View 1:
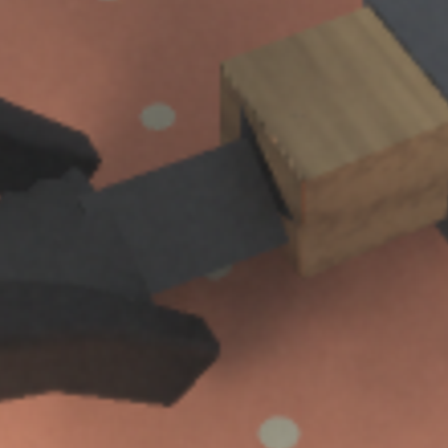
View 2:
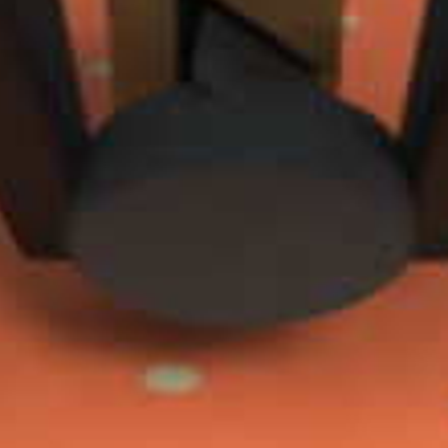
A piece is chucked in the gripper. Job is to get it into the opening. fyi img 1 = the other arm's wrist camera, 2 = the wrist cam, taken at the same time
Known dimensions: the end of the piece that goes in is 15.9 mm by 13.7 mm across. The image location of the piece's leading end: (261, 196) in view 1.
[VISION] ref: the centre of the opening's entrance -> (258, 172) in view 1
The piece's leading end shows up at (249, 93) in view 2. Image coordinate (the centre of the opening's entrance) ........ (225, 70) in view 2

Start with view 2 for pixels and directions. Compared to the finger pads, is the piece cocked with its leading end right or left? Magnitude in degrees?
Right, 1°

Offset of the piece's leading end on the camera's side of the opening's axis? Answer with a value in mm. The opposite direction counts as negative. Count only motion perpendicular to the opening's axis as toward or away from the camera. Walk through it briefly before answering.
View 2: leading end at (249, 93), opening at (225, 70)
View 1: leading end at (261, 196), opening at (258, 172)
Let g be the gap along the axis, d the offset away from view 2's camera, and s the offset to the right in view 2
s ≈ 2.6 mm
In view 2 it looks 2.0 mm out along the axis: 0.26 g + 0.96 d - 0.03 s = 2.0
In view 1 it looks 1.0 mm out along the axis: 0.95 g + 0.25 d - 0.18 s = 1.0
Solving: g = 1.1 mm, d = 1.9 mm
Answer: -1.9

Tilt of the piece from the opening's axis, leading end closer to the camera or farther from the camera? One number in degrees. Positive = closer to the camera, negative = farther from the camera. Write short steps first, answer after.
Leading end at (249, 93)
30 mm back along its center line: (242, 192)
If it were straight, that would be at (250, 200)
The difference has a component of 8.5 px closer to the camera
At about 11.87 px/mm, that's 8.5 / 11.87 = 0.7 mm
Its rear end leans asin(0.7 / 30) = 1° that way, so its leading end points farther from the camera
Answer: -1

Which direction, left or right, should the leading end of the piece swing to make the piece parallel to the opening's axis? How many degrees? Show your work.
Leading end at (249, 93)
30 mm back along its center line: (242, 192)
If it were straight, that would be at (250, 200)
The difference has a component of 8.6 px left
At about 10.98 px/mm, that's 8.6 / 10.98 = 0.8 mm
Its rear end leans asin(0.8 / 30) = 2° that way, so its leading end points right
Answer: Left, 2°
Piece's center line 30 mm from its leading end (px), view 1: (61, 269)
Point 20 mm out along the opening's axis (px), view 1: (129, 225)
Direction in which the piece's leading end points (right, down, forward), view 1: [0.88, -0.32, 0.36]
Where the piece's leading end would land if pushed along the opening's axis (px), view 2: (249, 90)
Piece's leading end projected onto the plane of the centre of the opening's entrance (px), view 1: (267, 193)

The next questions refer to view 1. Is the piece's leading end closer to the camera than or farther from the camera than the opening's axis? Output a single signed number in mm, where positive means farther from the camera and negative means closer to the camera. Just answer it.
0.0

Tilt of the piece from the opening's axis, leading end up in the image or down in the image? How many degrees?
Down, 2°
